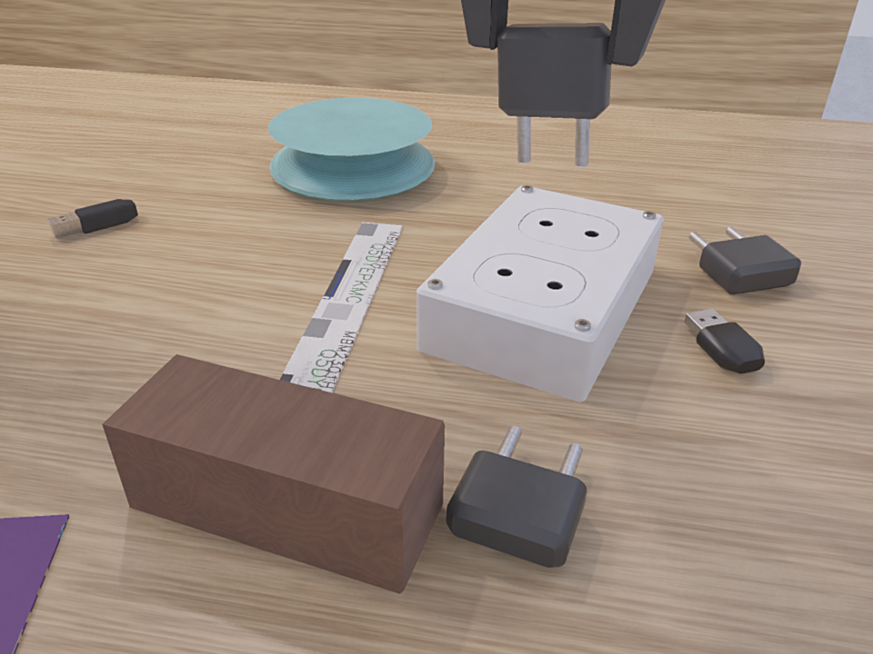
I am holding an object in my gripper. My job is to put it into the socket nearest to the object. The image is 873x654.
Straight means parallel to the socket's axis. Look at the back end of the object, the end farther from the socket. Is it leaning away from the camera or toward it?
Away
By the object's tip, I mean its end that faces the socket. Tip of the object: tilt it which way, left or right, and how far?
5° to the left
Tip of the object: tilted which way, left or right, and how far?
5° to the right
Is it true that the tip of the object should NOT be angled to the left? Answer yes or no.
no
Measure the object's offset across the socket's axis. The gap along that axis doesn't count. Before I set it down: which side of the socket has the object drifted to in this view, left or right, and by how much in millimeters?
Right, 3.7 millimeters
